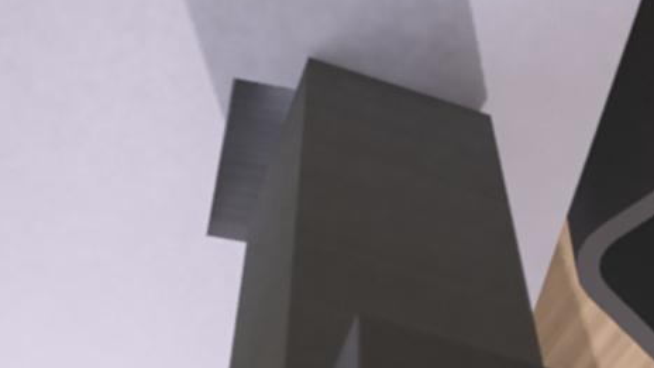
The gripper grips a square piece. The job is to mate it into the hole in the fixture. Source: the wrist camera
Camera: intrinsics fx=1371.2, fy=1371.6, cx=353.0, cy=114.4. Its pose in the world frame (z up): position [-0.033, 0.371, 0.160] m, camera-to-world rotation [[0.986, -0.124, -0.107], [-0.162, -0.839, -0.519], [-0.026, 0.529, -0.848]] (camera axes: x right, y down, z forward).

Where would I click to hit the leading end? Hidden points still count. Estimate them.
(367, 165)

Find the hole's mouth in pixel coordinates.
(314, 176)

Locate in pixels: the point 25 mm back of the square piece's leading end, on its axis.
(370, 295)

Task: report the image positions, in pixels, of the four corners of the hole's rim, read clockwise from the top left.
(233, 77), (430, 112), (389, 266), (205, 235)

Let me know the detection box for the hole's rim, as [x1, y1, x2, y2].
[205, 77, 430, 266]

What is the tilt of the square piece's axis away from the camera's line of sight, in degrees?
27°

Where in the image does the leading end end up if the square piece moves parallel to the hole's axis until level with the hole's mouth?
(368, 157)

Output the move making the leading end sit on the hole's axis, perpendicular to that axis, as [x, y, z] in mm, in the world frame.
[-6.0, -1.5, 0.0]

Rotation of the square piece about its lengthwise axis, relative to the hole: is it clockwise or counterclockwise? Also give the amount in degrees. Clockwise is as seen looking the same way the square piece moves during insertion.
Clockwise, 8°

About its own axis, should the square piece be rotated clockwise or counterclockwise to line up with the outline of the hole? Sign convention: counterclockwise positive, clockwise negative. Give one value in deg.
8

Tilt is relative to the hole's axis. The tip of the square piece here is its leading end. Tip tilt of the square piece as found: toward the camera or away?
As found, the tip is tilted 7° away from the camera.

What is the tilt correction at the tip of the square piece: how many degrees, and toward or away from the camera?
7° toward the camera

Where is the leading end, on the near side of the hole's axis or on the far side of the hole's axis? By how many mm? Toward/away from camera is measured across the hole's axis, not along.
Near side, 2.8 mm

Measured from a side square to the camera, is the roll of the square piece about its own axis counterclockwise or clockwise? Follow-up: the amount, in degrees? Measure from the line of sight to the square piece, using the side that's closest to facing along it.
Clockwise, 21°

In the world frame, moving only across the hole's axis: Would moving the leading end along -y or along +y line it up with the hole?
-y

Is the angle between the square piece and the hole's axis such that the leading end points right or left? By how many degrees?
Left, 1°

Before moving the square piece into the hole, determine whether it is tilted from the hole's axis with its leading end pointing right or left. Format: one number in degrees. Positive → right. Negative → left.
-1
